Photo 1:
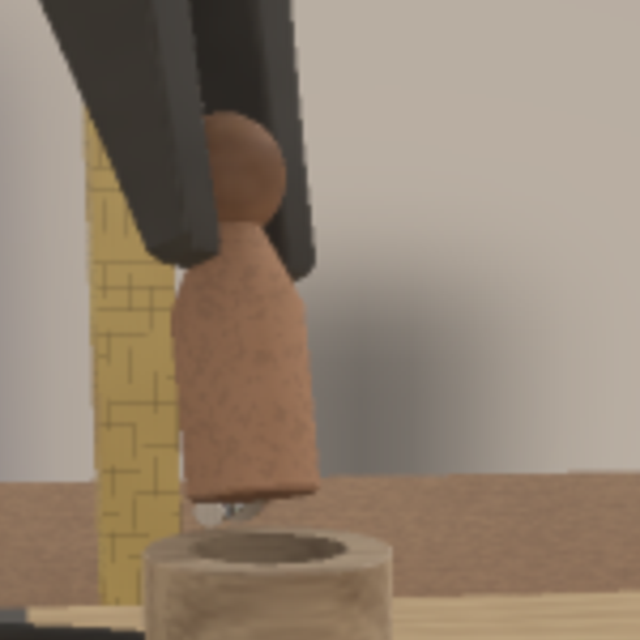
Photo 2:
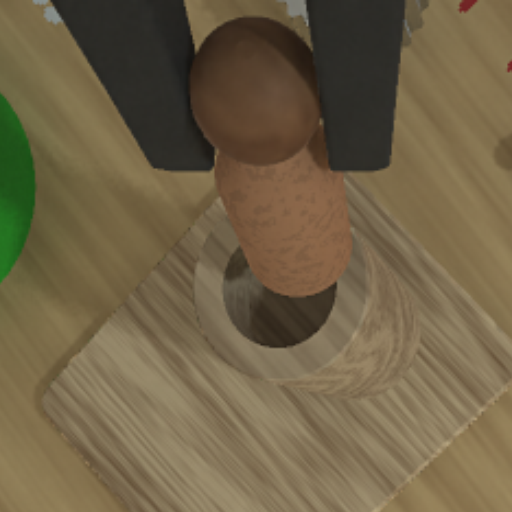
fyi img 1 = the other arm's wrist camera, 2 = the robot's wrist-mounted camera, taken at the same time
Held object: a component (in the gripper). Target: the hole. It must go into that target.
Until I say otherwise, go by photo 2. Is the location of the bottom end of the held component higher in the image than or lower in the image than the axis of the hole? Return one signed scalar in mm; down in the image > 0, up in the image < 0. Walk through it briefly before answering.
Leading end at (299, 246), hole at (278, 287)
Gap along the axis ≈ 4.7 mm
Pushed straight in, it lands at (308, 254)
Its miss has a component of 32.4 px up in the image
Scale that way ≈ 6.85 px/mm
Offset = 32.4 / 6.85 = 4.7 mm
Answer: -4.7
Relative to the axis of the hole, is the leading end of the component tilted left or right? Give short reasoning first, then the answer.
Leading end at (299, 246)
30 mm back along its center line: (266, 127)
If it were straight, that would be at (220, 184)
The difference has a component of 43.4 px right
At about 8.7 px/mm, that's 43.4 / 8.7 = 5.0 mm
Its tail end leans asin(5.0 / 30) = 10° that way, so its leading end points left
Answer: left
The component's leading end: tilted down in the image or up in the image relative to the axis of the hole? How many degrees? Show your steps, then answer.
Leading end at (299, 246)
30 mm back along its center line: (266, 127)
If it were straight, that would be at (220, 184)
The difference has a component of 56.6 px up in the image
At about 9.44 px/mm, that's 56.6 / 9.44 = 6.0 mm
Its tail end leans asin(6.0 / 30) = 12° that way, so its leading end points down in the image
Answer: down, 12 deg
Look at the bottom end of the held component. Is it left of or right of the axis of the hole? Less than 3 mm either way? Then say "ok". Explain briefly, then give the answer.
Leading end at (299, 246), hole at (278, 287)
Gap along the axis ≈ 4.7 mm
Pushed straight in, it lands at (308, 254)
Its miss has a component of 29.7 px right
Scale that way ≈ 6.45 px/mm
Offset = 29.7 / 6.45 = 4.6 mm
Answer: right
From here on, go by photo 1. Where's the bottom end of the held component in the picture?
(253, 497)
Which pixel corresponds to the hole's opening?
(267, 548)
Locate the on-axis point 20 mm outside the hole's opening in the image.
(266, 366)
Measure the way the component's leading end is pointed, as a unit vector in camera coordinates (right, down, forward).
[0.09, 0.99, 0.05]
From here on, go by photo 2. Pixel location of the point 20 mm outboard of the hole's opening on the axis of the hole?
(230, 259)
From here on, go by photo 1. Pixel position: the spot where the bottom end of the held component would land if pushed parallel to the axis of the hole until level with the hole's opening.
(254, 537)
